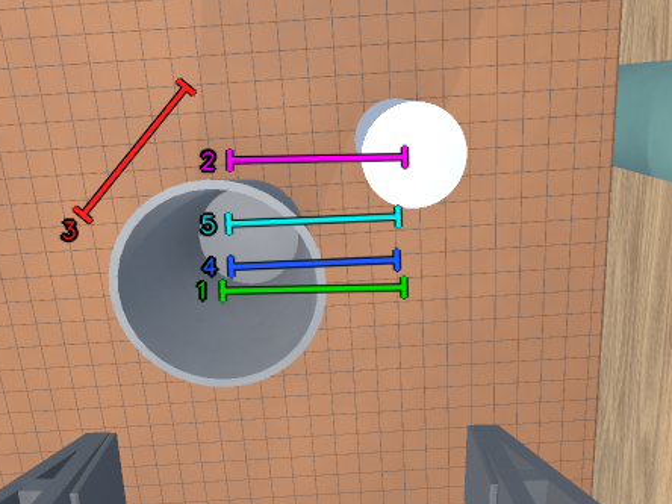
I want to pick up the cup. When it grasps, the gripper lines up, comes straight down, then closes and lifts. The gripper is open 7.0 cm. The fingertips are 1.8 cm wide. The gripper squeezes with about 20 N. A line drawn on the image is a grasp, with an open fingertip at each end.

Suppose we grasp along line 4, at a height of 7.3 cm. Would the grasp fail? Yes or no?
No
